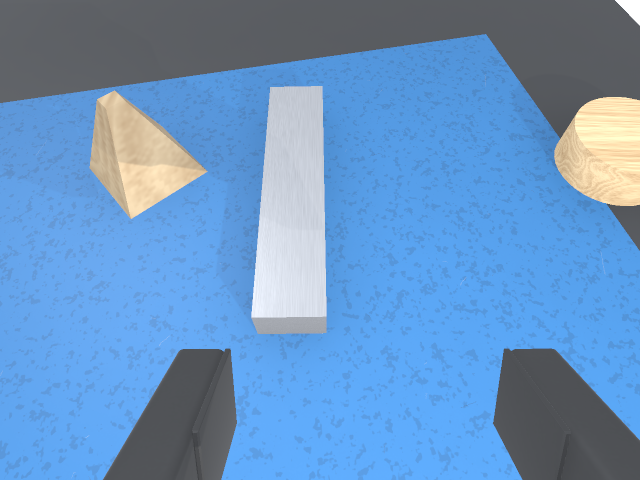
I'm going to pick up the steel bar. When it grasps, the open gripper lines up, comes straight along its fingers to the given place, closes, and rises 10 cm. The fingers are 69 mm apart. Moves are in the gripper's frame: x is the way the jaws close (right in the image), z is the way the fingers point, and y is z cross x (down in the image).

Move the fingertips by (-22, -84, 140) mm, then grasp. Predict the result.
The fingers miss it, and close on air.
